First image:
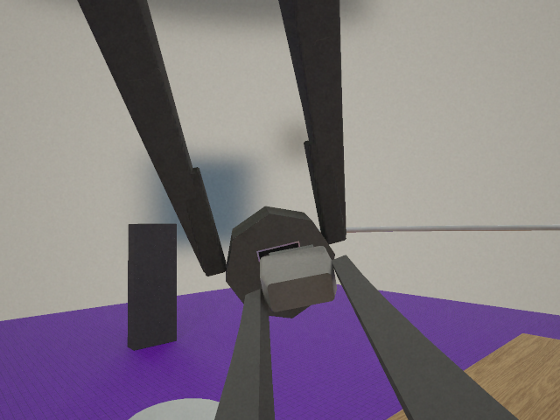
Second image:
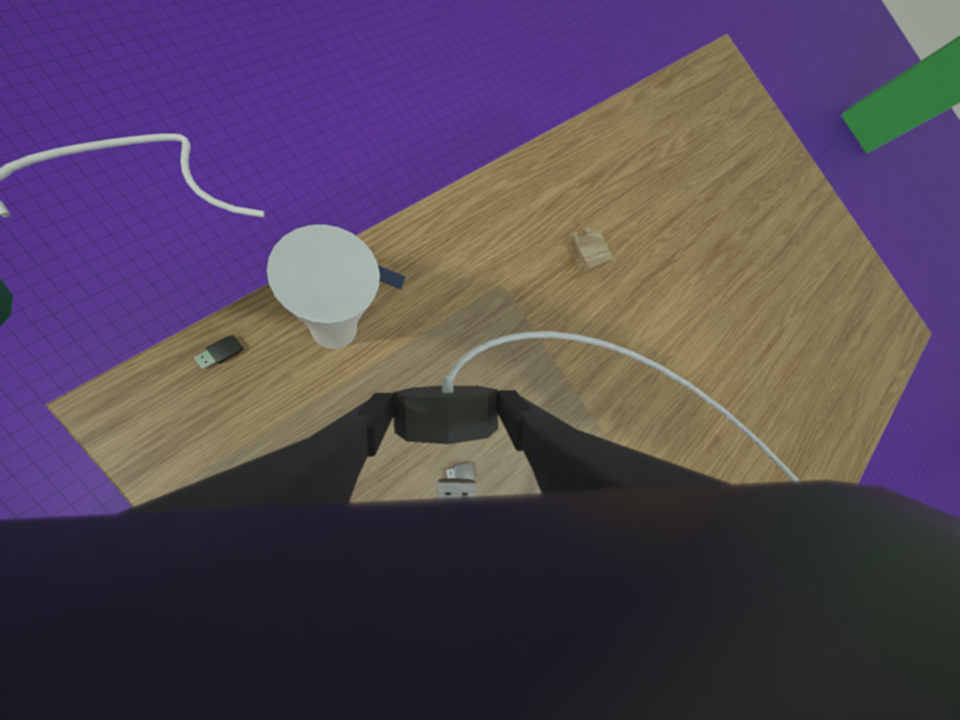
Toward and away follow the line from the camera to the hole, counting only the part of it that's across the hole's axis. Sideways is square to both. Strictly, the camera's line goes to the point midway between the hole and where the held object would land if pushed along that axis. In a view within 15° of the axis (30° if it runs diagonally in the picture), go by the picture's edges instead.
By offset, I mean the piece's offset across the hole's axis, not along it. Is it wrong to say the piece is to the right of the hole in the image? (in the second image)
No

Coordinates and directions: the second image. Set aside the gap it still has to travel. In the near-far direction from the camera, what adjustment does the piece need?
Move it farther from the camera.

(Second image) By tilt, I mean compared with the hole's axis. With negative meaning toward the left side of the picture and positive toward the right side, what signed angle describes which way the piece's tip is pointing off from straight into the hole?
+5°

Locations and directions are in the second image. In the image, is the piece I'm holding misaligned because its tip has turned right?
Yes
